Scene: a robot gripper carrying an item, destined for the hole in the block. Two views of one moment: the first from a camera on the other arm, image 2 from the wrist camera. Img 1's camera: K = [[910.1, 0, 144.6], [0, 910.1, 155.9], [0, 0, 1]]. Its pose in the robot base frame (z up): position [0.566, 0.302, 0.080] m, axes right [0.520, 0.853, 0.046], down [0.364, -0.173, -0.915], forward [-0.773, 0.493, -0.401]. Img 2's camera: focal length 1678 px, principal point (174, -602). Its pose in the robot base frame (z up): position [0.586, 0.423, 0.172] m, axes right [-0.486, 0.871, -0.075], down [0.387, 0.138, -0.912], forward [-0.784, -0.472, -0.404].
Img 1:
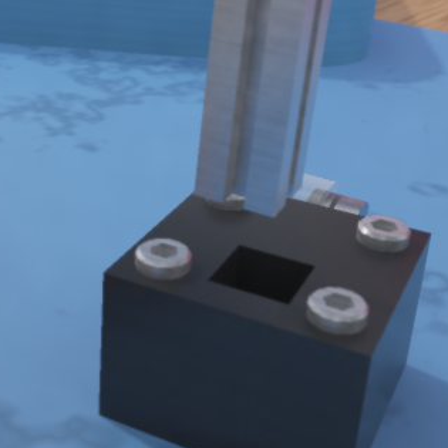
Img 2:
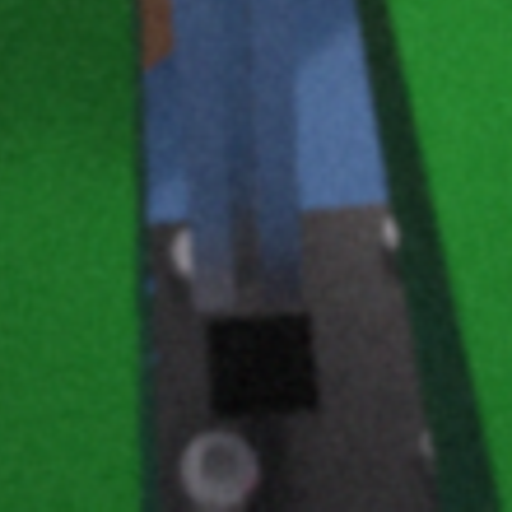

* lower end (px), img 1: (248, 190)
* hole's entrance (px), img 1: (262, 273)
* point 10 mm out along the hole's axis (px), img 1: (270, 200)
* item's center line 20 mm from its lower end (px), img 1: (270, 28)
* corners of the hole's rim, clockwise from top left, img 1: (239, 244), (315, 266), (288, 304), (207, 280)
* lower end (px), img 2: (244, 259)
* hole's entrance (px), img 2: (262, 363)
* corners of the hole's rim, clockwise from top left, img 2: (204, 319), (310, 310), (322, 410), (211, 420)
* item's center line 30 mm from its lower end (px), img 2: (231, 22)
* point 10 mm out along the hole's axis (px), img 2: (256, 290)
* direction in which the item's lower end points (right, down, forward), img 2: [0.06, 0.90, 0.43]
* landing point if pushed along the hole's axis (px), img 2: (251, 339)
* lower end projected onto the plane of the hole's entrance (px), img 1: (240, 270)

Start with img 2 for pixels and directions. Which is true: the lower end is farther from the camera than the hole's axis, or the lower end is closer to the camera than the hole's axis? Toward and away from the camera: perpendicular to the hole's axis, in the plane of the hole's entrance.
farther

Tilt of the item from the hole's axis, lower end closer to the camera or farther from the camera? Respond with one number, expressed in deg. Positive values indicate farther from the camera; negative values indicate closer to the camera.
1

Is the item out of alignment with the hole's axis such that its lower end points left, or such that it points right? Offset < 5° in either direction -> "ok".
ok

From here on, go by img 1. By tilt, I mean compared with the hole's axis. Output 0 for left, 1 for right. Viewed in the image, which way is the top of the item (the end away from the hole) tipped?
1

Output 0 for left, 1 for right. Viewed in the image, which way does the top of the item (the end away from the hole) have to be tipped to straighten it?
0

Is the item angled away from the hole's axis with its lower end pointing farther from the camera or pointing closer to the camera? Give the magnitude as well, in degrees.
closer, 1°

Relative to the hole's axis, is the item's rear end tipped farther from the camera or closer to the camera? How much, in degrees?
farther, 1°
